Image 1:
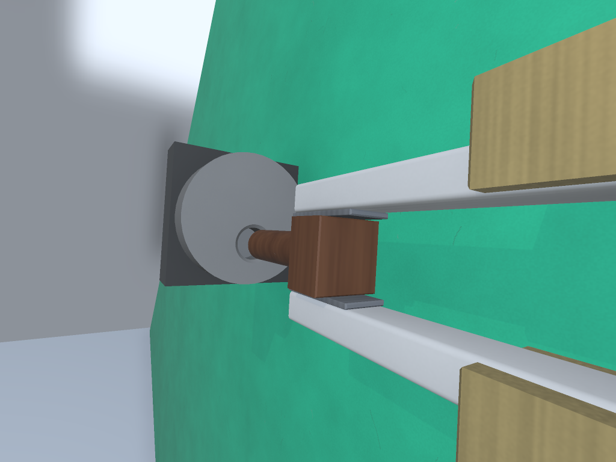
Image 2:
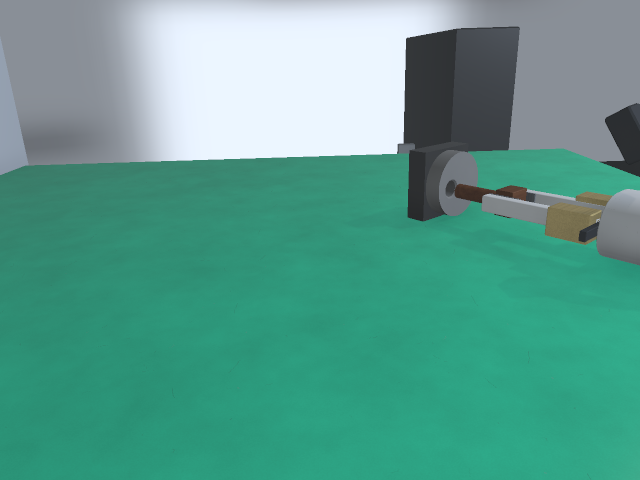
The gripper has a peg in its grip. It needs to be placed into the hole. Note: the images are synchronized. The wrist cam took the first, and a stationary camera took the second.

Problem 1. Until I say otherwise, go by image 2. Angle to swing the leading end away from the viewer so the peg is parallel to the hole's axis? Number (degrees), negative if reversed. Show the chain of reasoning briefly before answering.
If it were straight, the peg would be seen about 56° from end-on
It's seen about 56° from end-on
Its back end leans 56 - 56 = 0°
So: 0
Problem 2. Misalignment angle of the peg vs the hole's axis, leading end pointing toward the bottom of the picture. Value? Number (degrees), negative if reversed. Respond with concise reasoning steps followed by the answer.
Leading end at (458, 190)
30 mm back along its center line: (481, 195)
If it were straight, that would be at (481, 195)
The difference has a component of 0.1 px toward the bottom of the picture
At about 0.92 px/mm, that's 0.1 / 0.92 = 0.1 mm
Its back end leans asin(0.1 / 30) = 0° that way
So: 0
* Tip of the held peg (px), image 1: (262, 244)
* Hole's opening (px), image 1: (254, 243)
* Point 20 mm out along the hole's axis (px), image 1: (269, 245)
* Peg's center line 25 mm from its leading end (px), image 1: (283, 247)
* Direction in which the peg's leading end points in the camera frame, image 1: [-0.54, -0.02, 0.84]
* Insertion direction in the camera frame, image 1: [-0.54, -0.01, 0.84]
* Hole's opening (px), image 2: (451, 189)
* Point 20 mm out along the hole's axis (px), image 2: (466, 192)
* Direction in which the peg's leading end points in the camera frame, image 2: [-0.64, -0.24, 0.73]
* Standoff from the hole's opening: 10.3 mm
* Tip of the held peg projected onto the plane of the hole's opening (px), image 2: (451, 189)
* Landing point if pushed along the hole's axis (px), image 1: (254, 243)
